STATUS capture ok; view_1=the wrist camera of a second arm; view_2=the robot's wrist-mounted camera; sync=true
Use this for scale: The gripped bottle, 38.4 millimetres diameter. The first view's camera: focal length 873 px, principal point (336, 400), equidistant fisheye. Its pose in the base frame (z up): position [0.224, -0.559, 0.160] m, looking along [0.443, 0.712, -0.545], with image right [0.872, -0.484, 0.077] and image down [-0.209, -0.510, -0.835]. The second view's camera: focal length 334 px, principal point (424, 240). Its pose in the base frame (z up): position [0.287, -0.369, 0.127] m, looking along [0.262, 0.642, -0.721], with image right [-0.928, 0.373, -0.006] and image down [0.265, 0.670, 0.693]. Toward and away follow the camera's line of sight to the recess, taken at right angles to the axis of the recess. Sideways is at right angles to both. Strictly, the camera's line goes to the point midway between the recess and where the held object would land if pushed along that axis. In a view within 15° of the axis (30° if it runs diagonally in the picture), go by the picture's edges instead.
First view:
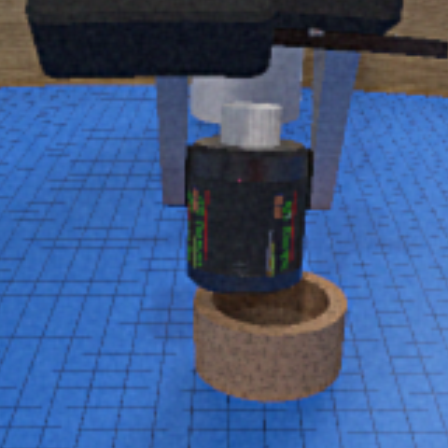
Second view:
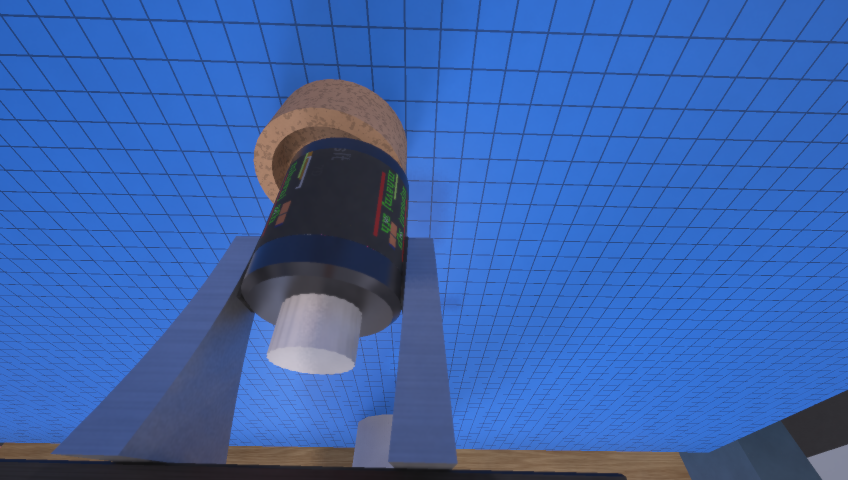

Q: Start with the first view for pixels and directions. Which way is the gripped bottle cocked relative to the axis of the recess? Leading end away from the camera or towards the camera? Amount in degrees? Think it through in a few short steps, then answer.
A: If it were straight, the gripped bottle would be seen about 64° from end-on
It's seen about 73° from end-on
Its rear end leans 73 - 64 = 9° away from the camera, so its leading end points towards the camera
So: towards, 9 degrees
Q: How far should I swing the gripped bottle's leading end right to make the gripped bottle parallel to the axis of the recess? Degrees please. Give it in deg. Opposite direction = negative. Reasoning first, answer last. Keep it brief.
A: Leading end at (243, 279)
50 mm back along its center line: (250, 130)
If it were straight, that would be at (249, 135)
The difference has a component of 0.8 px right
At about 3.19 px/mm, that's 0.8 / 3.19 = 0.3 mm
Its rear end leans asin(0.3 / 50) = 0° that way
So: 0
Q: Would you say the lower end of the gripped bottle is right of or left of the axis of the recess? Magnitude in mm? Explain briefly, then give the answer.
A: Leading end at (243, 279), recess at (270, 298)
Gap along the axis ≈ 9.4 mm
Pushed straight in, it lands at (243, 304)
Its miss has a component of 27.2 px left
Scale that way ≈ 2.93 px/mm
Offset = 27.2 / 2.93 = 9.3 mm
So: left, 9.3 mm
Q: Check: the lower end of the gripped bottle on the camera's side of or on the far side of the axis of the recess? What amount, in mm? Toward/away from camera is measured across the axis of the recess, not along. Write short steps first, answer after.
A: The first view: leading end at (243, 279), recess at (270, 298)
The second view: leading end at (351, 183), recess at (331, 180)
Let g be the gap along the axis, d the offset away from the first view's camera, and s the offset to the right in the first view
s ≈ -9.3 mm
In the first view it looks 5.7 mm out along the axis: 0.89 g + 0.45 d + 0.01 s = 5.7
In the second view it looks -1.6 mm out along the axis: 0.6 g + 0.74 d + 0.31 s = -1.6
Solving: g = 9.5 mm, d = -6.0 mm
So: camera's side, 6.0 mm
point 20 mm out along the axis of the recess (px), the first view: (273, 244)
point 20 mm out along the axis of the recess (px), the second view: (318, 216)
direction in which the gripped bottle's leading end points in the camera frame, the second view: [0.02, -0.79, 0.61]
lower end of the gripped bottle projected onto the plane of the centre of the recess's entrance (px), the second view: (355, 168)
